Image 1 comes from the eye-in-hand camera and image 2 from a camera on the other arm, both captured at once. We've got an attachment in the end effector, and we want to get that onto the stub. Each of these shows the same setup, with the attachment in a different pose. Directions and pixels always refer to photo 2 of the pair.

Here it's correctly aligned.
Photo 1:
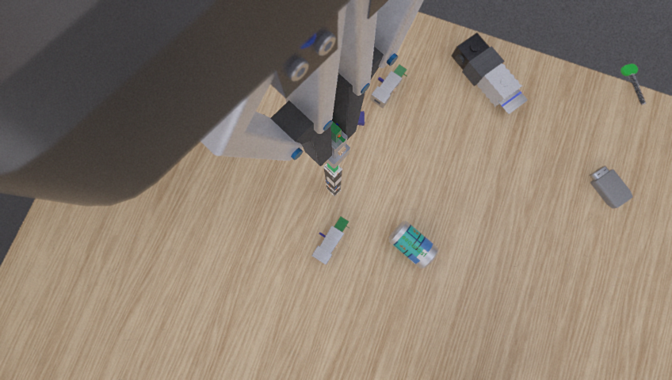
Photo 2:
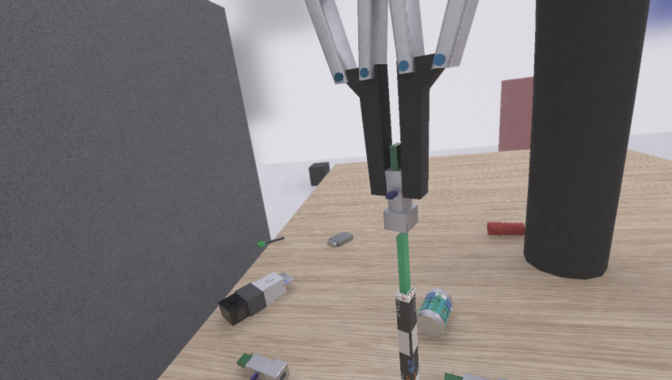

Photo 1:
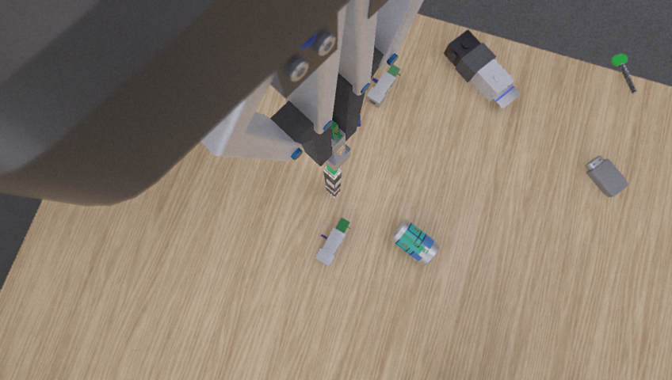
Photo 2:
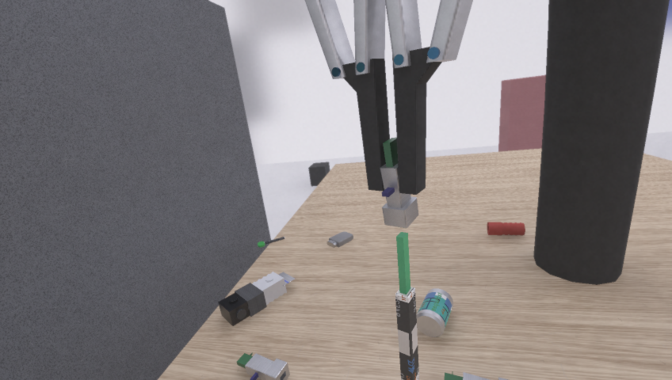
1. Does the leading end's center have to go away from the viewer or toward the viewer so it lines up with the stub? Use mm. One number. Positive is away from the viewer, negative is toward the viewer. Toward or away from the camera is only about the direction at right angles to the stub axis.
-1.4
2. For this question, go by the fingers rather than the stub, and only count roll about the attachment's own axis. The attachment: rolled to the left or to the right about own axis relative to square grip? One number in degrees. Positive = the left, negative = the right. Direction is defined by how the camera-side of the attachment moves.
-0.1
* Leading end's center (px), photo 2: (401, 219)

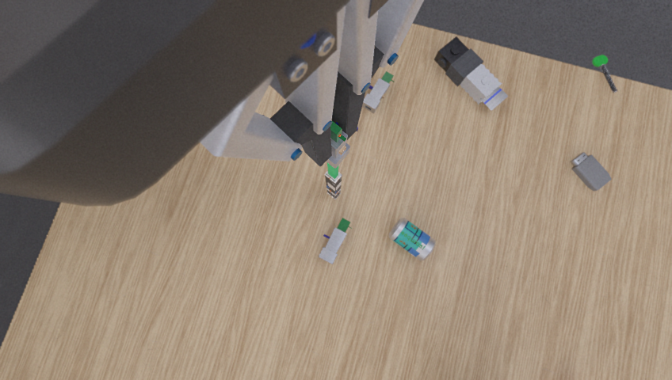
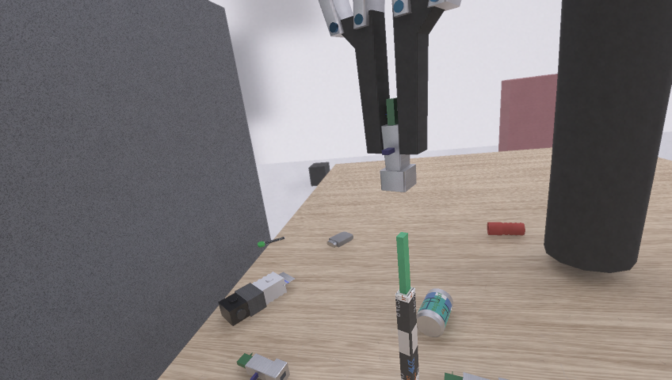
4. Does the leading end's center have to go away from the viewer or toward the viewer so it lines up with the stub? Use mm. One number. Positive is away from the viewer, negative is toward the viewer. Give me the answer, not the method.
0.2
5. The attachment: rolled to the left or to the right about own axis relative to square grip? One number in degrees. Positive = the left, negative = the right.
-4.4
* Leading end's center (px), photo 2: (399, 187)

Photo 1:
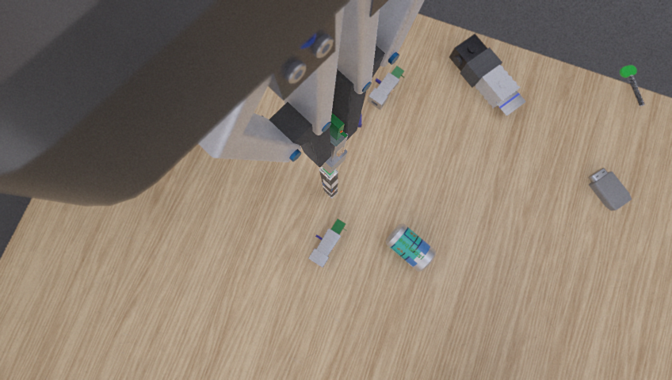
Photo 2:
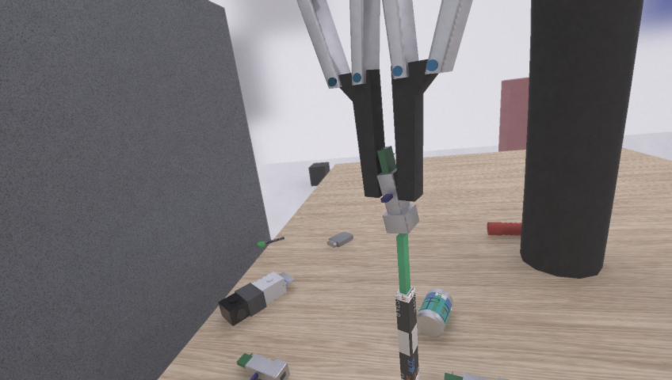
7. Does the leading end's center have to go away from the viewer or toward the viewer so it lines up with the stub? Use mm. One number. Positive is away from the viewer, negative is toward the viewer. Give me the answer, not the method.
-0.9
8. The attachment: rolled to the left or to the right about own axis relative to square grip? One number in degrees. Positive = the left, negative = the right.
-0.2
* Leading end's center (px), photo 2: (403, 227)

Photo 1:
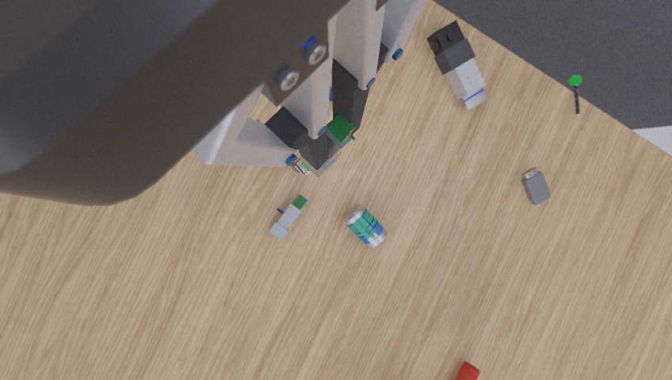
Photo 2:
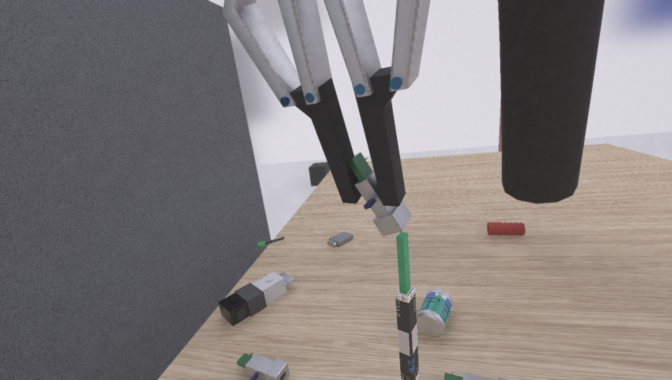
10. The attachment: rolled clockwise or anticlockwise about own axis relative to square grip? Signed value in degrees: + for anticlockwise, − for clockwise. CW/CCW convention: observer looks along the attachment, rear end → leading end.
-2.2
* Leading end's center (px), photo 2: (397, 225)

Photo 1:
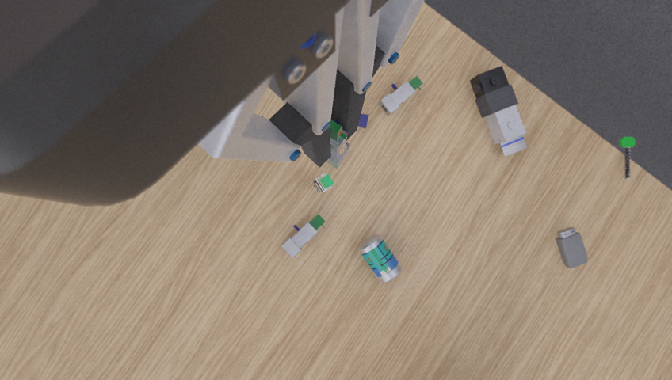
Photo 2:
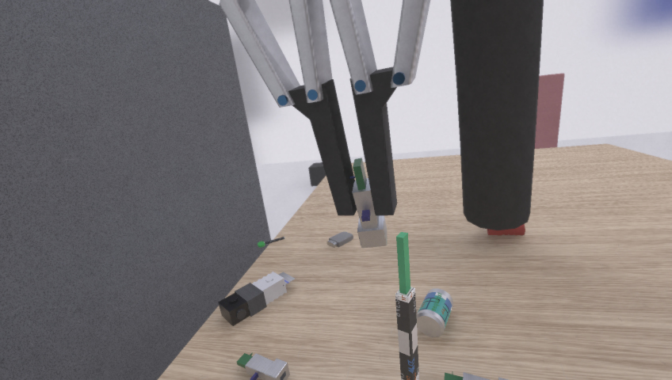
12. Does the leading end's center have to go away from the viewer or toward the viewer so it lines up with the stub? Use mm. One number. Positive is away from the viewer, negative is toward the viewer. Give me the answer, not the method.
6.8
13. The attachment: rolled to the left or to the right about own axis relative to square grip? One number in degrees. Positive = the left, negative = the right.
-10.8
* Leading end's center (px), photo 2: (374, 238)
